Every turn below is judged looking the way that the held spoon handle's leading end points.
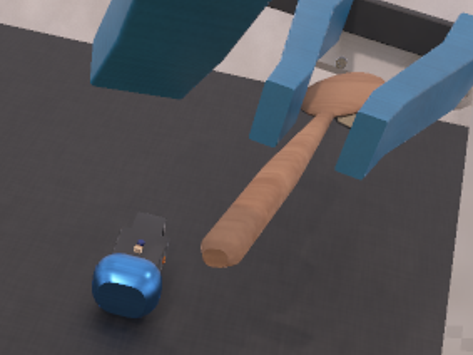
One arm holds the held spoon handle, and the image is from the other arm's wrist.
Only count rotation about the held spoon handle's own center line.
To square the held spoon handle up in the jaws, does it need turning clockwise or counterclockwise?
Counterclockwise
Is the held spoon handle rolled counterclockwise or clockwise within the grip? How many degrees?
Clockwise, 17.9 deg
